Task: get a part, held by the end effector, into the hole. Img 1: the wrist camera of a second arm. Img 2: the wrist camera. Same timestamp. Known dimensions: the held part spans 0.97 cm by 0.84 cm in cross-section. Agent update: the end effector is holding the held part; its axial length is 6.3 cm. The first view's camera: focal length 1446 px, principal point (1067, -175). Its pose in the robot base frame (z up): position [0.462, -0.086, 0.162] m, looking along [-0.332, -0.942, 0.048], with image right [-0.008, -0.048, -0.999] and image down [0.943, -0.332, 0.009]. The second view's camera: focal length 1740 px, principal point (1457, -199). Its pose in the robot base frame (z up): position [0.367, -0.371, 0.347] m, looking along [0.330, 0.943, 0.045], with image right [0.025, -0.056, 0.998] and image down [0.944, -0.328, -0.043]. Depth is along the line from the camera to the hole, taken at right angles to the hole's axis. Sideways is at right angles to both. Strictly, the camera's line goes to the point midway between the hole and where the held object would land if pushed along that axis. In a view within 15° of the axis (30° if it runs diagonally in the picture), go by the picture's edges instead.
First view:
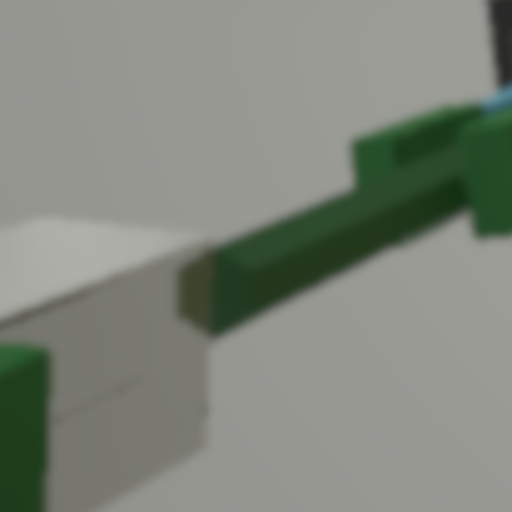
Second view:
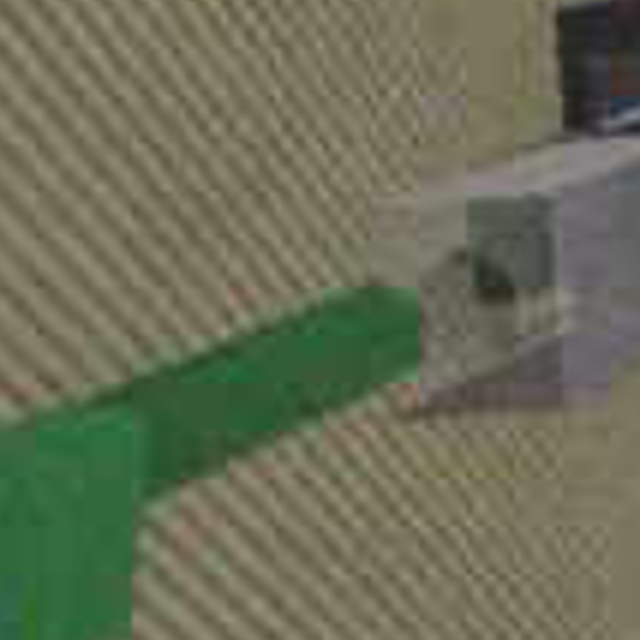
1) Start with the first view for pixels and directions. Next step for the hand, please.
Tilt the part's rear end 2 degrees toward the camera, pivoting on its tip. Turn it 4 degrees counterclockwise, as seen from its rear end. Move the part 2 mm away from the camera. Then push it straight in.
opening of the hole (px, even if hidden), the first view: (126, 330)
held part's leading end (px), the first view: (214, 293)
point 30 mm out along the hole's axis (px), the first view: (333, 240)
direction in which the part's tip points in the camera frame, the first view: [-0.12, 0.01, -0.99]
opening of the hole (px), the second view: (464, 308)
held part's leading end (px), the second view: (378, 333)
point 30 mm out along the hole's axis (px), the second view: (212, 421)
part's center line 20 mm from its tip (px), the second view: (208, 411)
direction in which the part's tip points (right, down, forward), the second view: [0.03, 0.01, 1.00]
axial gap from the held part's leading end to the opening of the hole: 9 mm
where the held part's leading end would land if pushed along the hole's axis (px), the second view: (448, 303)
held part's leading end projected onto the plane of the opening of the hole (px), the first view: (140, 325)
